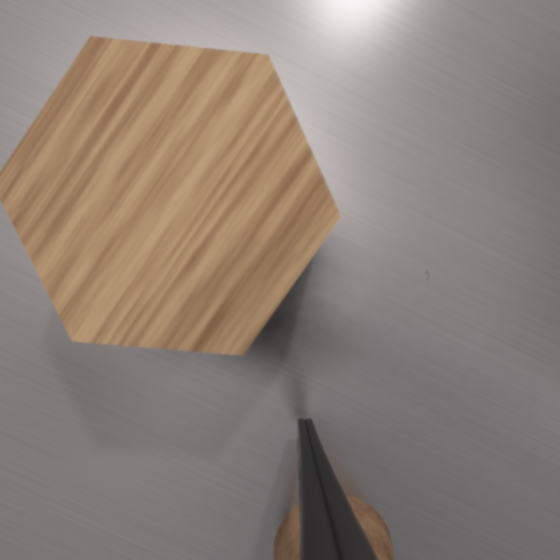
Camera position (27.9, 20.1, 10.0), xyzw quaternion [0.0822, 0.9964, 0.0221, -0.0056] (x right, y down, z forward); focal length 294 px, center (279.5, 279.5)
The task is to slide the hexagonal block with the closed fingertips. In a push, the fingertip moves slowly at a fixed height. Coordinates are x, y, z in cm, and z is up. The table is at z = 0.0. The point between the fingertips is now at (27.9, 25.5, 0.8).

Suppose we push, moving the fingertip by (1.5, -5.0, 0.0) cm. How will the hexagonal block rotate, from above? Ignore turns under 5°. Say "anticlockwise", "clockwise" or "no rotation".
no rotation

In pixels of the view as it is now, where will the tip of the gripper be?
(232, 287)

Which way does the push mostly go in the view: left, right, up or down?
up
